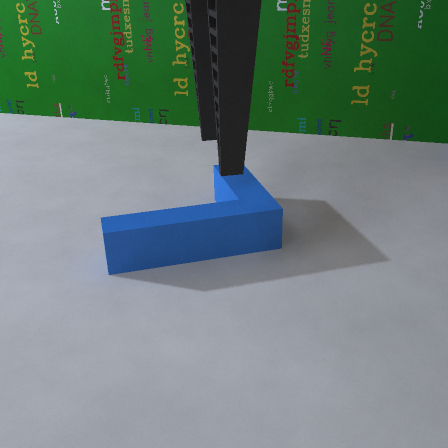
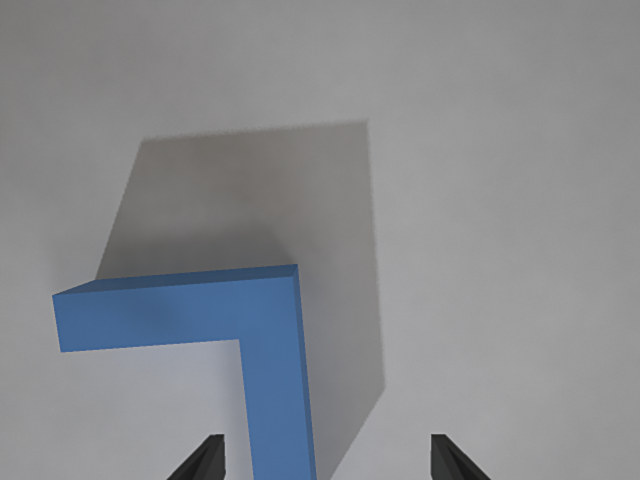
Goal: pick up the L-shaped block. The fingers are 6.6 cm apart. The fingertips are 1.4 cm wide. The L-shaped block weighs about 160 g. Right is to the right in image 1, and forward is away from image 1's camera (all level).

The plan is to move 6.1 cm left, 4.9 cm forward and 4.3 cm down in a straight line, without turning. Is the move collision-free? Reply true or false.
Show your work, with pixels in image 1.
Path of the gripper's tip: (220, 155) to (143, 189)
Height above the table: 8.4 cm to 4.0 cm
Nothing is in the way.
Answer: true
